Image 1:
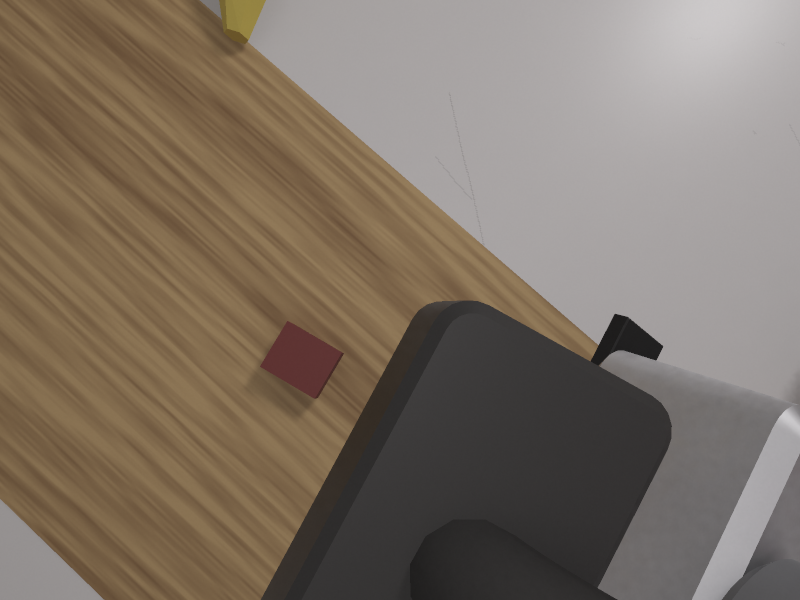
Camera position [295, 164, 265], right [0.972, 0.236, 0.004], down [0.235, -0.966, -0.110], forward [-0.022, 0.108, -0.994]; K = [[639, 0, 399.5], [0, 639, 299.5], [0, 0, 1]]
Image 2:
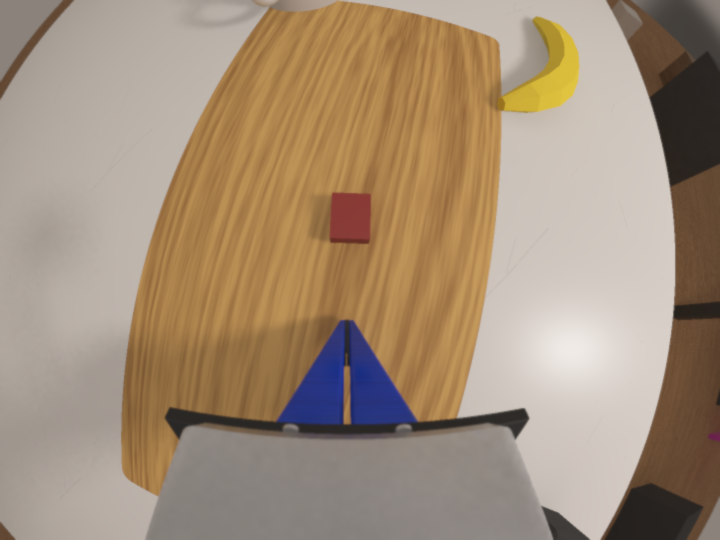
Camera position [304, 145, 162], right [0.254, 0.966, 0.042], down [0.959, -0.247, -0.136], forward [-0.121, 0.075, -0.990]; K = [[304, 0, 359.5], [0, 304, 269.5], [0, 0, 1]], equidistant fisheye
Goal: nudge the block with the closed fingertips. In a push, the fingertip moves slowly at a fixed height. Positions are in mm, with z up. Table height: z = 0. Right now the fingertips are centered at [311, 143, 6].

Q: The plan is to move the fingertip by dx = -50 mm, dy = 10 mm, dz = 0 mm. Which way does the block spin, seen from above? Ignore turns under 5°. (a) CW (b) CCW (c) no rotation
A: a

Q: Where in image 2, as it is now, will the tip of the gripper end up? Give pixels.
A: [341, 227]
